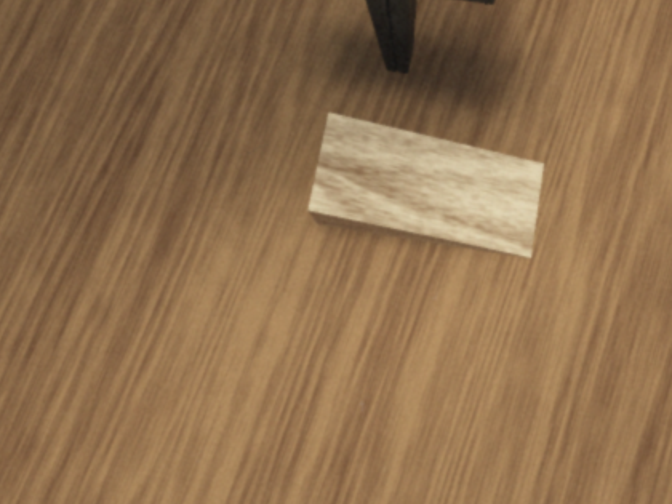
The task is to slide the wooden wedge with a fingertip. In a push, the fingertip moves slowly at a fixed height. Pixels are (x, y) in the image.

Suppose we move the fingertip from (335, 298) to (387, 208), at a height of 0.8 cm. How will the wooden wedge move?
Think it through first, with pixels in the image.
In the image, it goes mostly up.
The center of mass is at (402, 184).
The push's line passes through the center of mass.
Pushing up, through the center of mass, slides it with almost no turn.
Answer: It slides along with almost no turn.
